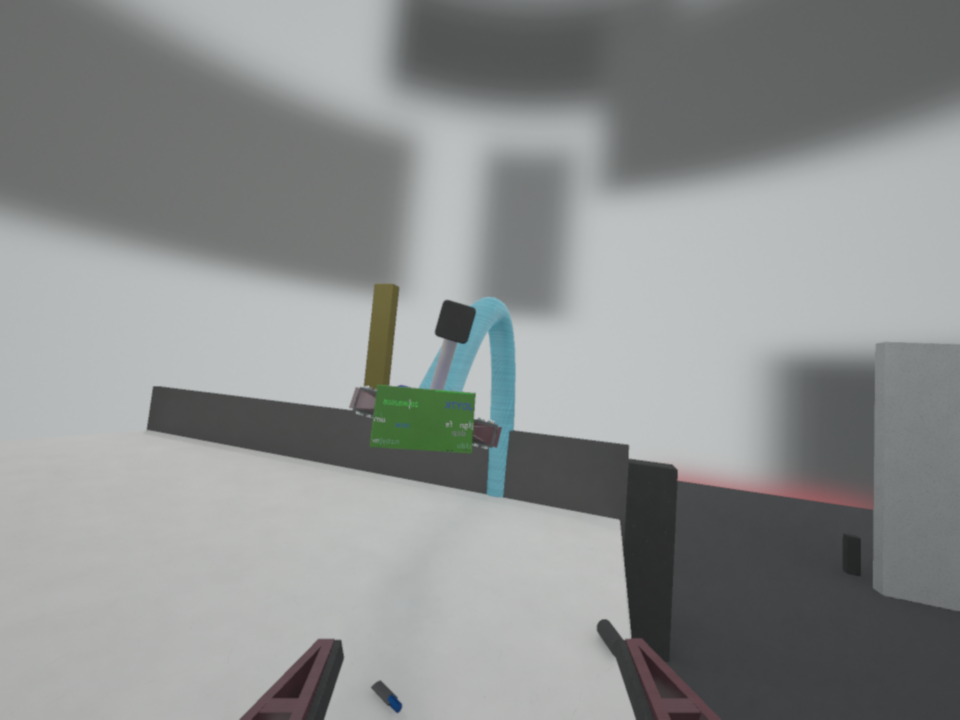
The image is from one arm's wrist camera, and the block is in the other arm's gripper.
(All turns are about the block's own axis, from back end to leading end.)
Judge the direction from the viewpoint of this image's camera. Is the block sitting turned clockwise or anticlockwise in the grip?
Anticlockwise
